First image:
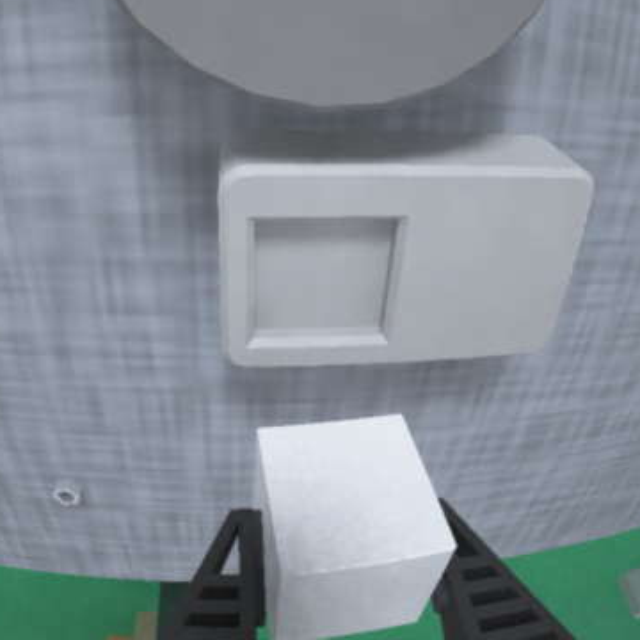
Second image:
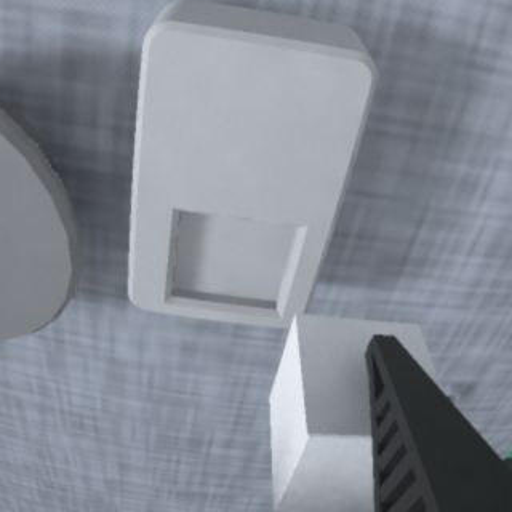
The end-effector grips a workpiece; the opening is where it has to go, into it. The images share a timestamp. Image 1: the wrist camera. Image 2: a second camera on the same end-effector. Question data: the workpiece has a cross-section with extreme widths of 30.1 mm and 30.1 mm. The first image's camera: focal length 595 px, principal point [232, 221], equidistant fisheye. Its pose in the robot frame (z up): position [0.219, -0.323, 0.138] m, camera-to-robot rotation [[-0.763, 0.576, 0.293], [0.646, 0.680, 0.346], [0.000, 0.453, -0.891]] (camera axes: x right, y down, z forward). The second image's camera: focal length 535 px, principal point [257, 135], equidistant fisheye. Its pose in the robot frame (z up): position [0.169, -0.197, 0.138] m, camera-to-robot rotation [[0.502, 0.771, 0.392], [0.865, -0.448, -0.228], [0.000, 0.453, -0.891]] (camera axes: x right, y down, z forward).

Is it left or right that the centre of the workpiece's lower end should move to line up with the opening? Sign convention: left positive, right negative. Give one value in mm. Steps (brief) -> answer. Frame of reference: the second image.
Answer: Leading end at [341, 362], opening at [231, 268]
Gap along the axis ≈ 29.5 mm
Pushed straight in, it lands at [329, 283]
Its miss has a component of 97.3 px right
Scale that way ≈ 3.55 px/mm
Offset = 97.3 / 3.55 = 27.4 mm
Answer: 27.4
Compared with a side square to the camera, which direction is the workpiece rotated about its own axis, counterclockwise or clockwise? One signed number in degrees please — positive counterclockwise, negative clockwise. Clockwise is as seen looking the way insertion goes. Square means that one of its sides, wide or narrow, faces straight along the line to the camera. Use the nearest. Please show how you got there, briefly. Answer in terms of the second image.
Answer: Across its leading end, its midline runs from [283, 357] to [396, 366]
Square to the camera, that would run from [283, 373] to [399, 350]
So it's rolled about 22° clockwise
Answer: -22
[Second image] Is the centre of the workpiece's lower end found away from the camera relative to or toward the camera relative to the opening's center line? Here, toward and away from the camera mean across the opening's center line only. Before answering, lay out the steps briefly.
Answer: The second image: leading end at [341, 362], opening at [231, 268]
The first image: leading end at [323, 467], opening at [324, 286]
Let g be the gap along the axis, d the offset away from the second image's camera, and s the offset to the right in the second image
s ≈ 27.4 mm
In the second image it looks 22.5 mm out along the axis: 0.66 g + 0.74 d - 0.1 s = 22.5
In the first image it looks -8.8 mm across the axis (right is positive): -1.0 d - 0.03 s = -8.8
Solving: g = 29.3 mm, d = 8.0 mm
Answer: Away
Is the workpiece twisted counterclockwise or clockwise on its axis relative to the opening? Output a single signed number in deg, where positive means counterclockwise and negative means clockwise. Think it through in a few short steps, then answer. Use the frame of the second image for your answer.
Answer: Across its leading end, its midline runs from [283, 357] to [396, 366]
Matched to the opening, that would run from [283, 358] to [396, 365]
So it's rolled about 1° clockwise
Answer: -1
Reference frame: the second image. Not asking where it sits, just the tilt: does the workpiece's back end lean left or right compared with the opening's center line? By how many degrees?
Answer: Right, 1 deg
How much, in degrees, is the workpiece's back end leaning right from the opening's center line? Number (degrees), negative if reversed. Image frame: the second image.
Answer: 1
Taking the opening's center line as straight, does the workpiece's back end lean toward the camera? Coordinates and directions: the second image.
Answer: Yes
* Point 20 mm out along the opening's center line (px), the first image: [336, 340]
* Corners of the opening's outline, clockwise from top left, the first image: [254, 224], [400, 223], [383, 338], [253, 342]
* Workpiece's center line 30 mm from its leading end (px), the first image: [353, 583]
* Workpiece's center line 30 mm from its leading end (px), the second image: [359, 462]
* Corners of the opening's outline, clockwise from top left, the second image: [179, 214], [300, 230], [277, 313], [170, 300]
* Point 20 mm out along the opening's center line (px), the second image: [228, 320]
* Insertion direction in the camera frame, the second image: [0.00, -0.45, 0.89]
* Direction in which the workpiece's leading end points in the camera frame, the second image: [-0.01, -0.37, 0.93]
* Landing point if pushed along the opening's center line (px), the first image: [310, 379]
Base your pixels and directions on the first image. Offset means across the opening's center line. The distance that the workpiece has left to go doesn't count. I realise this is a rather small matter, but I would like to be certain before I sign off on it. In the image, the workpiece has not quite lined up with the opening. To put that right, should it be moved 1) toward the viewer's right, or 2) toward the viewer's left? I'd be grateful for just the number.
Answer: 1
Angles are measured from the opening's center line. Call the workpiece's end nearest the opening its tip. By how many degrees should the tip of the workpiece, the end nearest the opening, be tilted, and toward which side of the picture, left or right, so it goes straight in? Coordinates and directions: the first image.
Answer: 5° to the right
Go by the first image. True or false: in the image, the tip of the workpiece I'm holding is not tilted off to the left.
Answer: False
